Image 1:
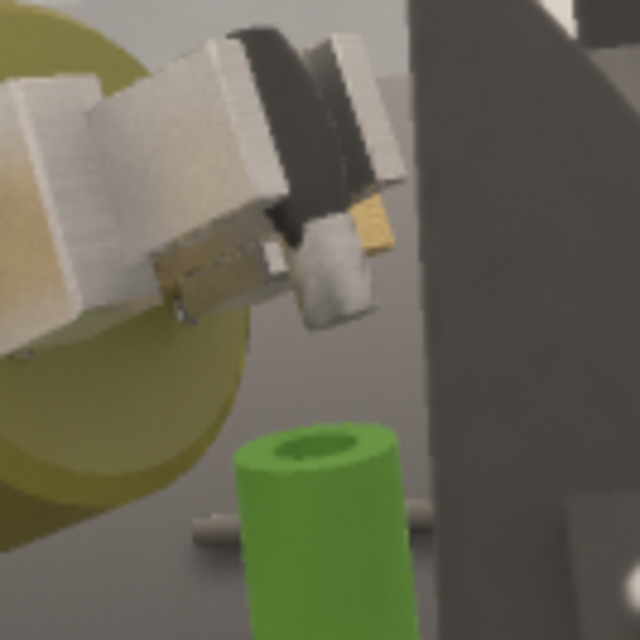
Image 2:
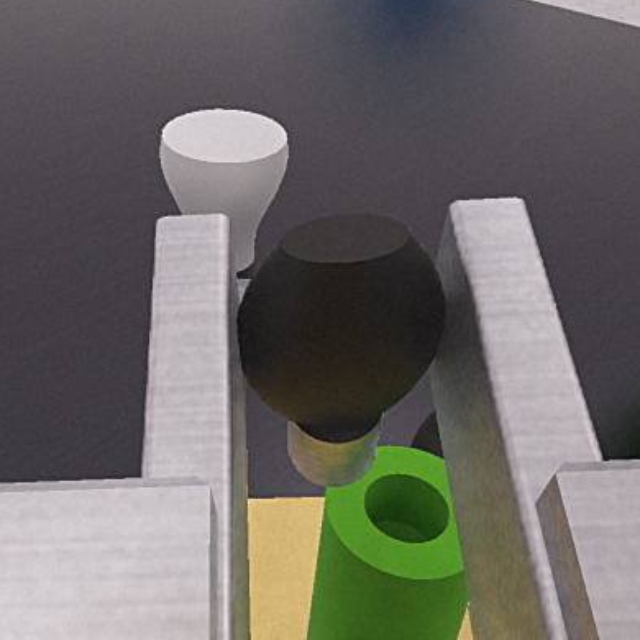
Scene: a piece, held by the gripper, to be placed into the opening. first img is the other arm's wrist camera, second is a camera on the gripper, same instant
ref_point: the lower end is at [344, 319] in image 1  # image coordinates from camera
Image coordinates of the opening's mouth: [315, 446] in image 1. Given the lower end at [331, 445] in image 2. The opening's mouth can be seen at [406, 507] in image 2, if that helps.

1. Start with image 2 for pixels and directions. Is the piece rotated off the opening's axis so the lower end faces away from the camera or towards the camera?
away
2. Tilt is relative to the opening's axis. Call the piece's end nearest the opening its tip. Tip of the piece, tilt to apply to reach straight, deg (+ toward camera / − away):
21°
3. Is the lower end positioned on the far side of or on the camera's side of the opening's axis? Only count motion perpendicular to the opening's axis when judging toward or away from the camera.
camera's side
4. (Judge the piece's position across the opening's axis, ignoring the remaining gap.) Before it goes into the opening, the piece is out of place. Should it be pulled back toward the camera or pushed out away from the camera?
Pushed out
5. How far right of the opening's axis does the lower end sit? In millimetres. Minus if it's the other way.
-10.4
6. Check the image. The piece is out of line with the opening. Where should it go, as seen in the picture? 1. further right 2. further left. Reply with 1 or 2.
1
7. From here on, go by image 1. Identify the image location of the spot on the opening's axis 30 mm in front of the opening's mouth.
[290, 214]
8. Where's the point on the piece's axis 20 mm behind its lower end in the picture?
[299, 177]
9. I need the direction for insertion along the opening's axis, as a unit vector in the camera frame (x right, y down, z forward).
[0.11, 0.99, -0.02]
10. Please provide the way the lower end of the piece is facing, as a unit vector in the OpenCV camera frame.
[0.32, 0.90, -0.30]
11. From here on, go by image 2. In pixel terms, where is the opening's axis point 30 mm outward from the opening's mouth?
[444, 330]
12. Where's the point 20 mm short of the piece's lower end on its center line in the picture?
[336, 365]
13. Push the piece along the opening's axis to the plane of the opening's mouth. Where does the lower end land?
[322, 519]
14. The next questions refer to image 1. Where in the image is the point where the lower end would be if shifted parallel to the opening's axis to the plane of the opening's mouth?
[355, 421]
